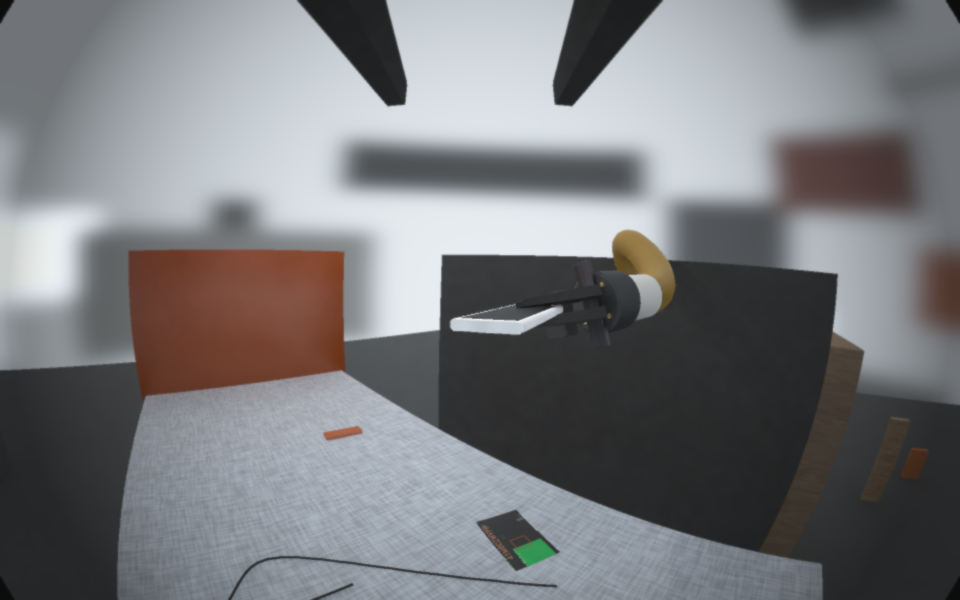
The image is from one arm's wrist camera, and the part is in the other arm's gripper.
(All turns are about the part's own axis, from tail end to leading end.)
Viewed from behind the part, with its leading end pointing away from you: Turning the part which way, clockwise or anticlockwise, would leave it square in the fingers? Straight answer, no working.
Clockwise
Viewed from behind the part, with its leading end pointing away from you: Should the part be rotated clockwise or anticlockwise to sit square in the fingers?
Clockwise
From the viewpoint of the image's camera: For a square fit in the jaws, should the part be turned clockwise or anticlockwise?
Anticlockwise
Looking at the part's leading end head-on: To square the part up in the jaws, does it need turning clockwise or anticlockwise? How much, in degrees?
15° anticlockwise
